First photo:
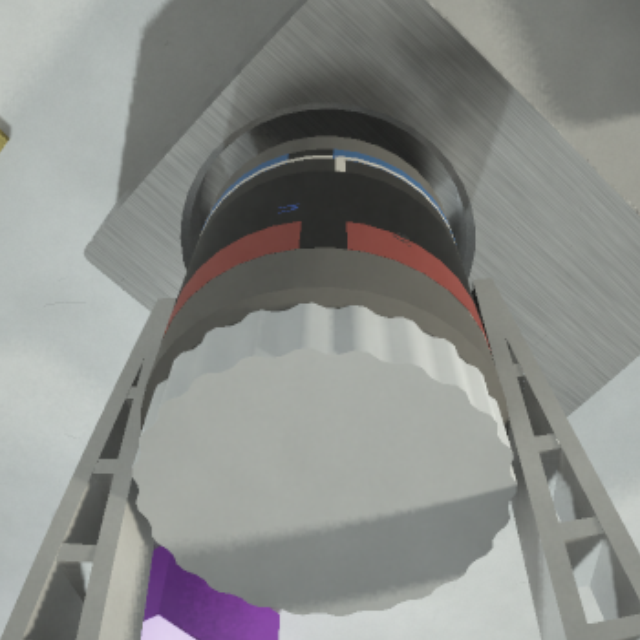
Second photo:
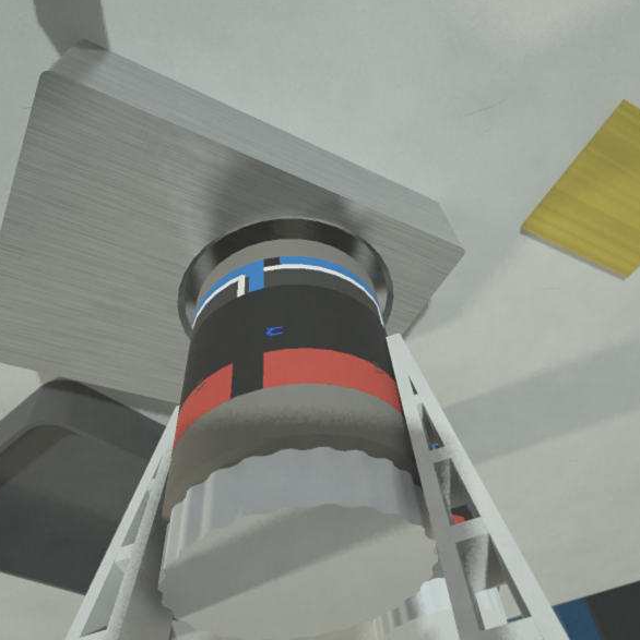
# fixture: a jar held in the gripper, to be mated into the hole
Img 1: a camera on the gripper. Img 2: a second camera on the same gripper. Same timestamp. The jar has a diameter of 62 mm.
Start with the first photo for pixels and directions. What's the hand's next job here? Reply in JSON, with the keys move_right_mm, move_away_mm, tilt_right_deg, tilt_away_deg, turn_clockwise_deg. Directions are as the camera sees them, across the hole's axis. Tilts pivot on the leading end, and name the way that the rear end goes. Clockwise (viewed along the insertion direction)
{"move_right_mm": 0.0, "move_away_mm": -0.4, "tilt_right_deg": 0, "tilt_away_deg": 0, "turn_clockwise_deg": 0}
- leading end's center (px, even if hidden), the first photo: (327, 251)
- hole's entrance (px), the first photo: (327, 247)
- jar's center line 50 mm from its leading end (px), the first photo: (325, 365)
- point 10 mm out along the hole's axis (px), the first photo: (327, 265)
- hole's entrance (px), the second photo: (288, 307)
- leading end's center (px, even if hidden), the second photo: (288, 309)
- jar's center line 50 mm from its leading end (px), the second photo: (295, 430)
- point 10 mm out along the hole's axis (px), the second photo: (289, 327)
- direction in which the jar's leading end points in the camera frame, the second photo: [-0.13, -0.56, 0.82]
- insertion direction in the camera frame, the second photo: [-0.14, -0.56, 0.81]
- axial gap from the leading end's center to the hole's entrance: 1.6 mm
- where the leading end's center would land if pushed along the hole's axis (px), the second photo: (288, 306)
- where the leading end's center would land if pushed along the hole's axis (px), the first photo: (327, 248)
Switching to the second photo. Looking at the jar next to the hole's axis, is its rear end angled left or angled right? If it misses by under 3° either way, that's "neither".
neither
